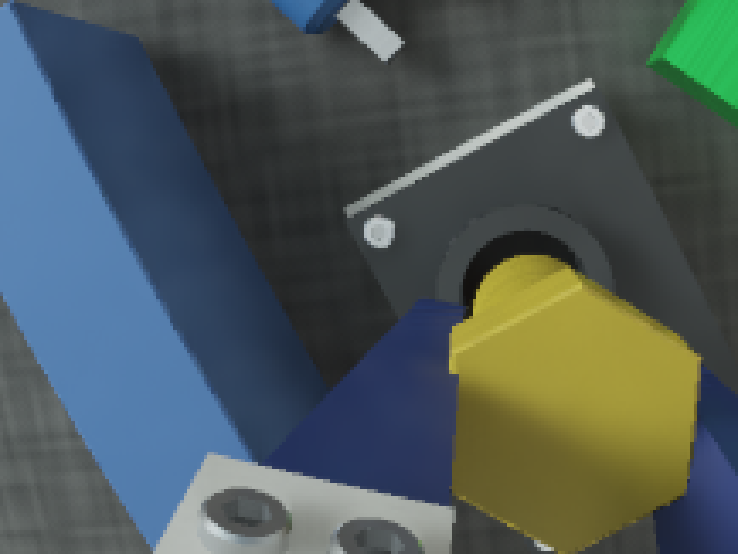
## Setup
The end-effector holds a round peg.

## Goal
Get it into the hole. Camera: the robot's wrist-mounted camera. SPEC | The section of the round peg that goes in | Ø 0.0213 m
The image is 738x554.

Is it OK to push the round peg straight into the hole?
Yes. It's lined up and straight, so slide it straight in.

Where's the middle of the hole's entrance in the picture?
[525, 294]

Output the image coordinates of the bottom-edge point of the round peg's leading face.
[532, 370]

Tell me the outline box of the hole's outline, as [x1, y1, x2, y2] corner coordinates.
[461, 230, 589, 357]

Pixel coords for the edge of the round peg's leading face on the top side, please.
[532, 254]

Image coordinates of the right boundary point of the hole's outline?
[590, 294]

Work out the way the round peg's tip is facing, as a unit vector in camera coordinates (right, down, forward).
[-0.04, -0.13, 0.99]

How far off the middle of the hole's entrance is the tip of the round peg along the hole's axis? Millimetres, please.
Hard to tell from nearly end-on: probably 6 to 26 mm. A side view would settle it.

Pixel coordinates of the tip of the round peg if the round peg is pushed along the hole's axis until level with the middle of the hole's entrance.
[525, 294]

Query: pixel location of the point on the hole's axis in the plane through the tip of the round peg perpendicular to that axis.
[532, 312]

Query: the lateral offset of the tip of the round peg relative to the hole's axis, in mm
0.0
